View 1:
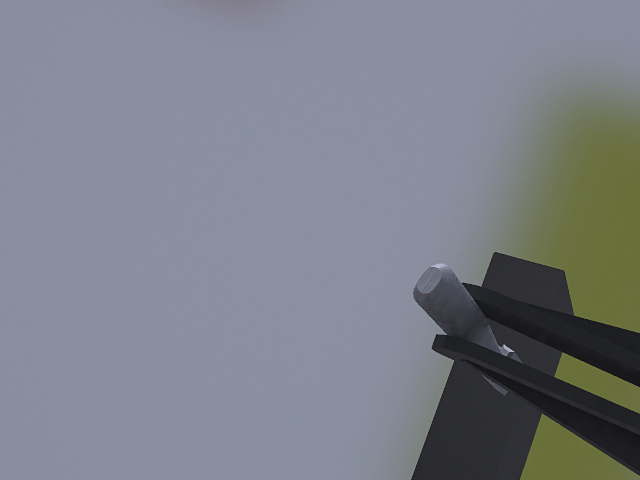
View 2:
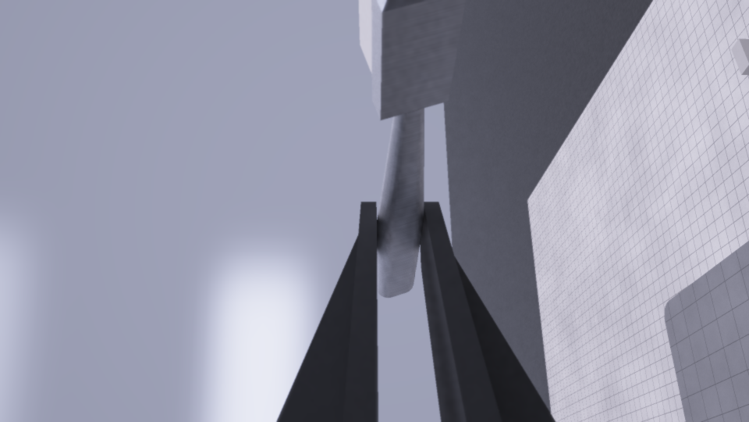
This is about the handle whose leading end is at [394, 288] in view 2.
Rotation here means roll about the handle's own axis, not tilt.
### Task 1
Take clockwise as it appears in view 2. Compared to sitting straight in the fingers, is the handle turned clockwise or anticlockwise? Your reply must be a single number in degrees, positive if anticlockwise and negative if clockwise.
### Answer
18
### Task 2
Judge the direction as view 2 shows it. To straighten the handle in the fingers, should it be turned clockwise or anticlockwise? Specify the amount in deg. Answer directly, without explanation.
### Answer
clockwise, 18 degrees
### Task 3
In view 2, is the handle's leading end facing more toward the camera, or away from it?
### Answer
away
